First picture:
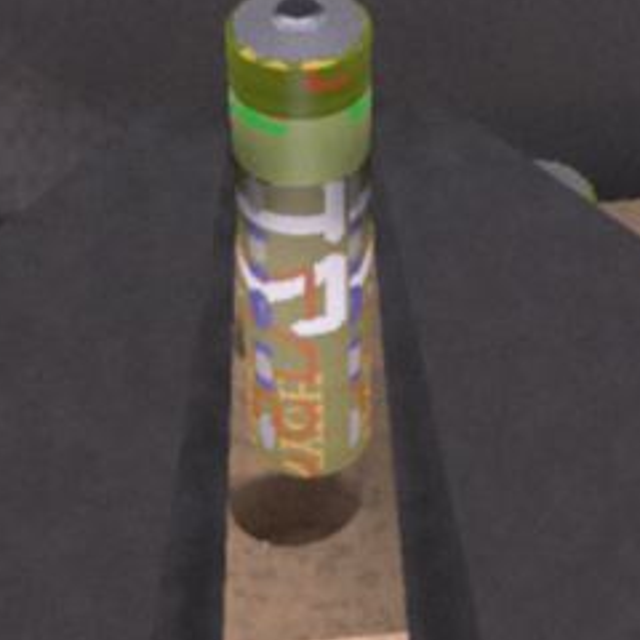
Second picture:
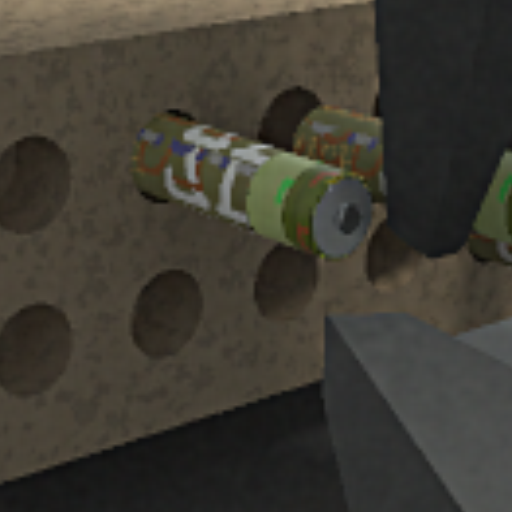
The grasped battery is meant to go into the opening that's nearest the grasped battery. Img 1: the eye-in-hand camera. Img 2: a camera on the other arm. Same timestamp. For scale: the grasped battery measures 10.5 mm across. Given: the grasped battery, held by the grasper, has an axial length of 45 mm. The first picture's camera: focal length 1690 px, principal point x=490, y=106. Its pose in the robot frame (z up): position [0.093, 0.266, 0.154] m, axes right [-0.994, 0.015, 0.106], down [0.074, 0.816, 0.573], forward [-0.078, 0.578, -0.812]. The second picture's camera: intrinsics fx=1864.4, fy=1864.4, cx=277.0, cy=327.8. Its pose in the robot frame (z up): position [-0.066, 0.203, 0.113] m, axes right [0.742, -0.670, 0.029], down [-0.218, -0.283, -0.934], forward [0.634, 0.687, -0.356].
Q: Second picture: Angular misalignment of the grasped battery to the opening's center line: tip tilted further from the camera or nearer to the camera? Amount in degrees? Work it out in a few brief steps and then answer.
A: Tip at x=321, y=144
30 mm back along its center line: x=482, y=189
If it were straight, that would be at x=491, y=198
The difference has a component of 10.8 px nearer to the camera
At about 5.21 px/mm, that's 10.8 / 5.21 = 2.1 mm
Its tail end leans asin(2.1 / 30) = 4° that way, so its tip points further from the camera
Answer: 4 deg further
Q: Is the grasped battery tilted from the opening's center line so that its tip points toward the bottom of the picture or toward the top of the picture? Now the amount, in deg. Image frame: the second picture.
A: 1 deg down
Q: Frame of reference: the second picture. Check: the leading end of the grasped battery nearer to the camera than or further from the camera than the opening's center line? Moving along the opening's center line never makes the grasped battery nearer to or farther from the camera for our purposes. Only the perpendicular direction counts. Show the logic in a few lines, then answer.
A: The second picture: tip at x=321, y=144, opening at x=292, y=131
The first picture: tip at x=310, y=432, opening at x=296, y=493
Let g be the gap along the axis, d the offset away from the second picture's camera, and s the offset downward in the second picture
s ≈ 0.5 mm
In the second picture it looks 4.2 mm out along the axis: 0.71 g + 0.71 d = 4.2
In the first picture it looks 1.8 mm across the axis (right is positive): -0.9 d + 0.43 s = 1.8
Solving: g = 7.7 mm, d = -1.8 mm
Answer: Nearer
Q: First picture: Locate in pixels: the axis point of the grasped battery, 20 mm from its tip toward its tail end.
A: x=305, y=266
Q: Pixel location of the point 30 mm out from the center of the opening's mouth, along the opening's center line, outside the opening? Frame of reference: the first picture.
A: x=265, y=238
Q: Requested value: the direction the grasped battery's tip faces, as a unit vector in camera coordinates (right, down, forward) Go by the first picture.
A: [-0.05, 0.79, 0.61]
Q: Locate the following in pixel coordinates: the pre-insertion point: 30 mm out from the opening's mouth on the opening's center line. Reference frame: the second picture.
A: x=454, y=182
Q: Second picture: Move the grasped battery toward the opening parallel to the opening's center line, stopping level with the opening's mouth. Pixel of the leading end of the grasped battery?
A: x=281, y=132
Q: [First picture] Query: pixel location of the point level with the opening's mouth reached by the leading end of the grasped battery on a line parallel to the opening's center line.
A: x=316, y=492
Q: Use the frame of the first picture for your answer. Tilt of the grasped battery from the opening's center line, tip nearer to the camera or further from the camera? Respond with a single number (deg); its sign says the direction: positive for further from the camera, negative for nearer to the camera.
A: 3
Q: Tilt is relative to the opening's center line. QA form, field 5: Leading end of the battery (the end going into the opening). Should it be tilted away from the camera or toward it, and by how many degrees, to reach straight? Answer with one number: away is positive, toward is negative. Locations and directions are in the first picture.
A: -3°
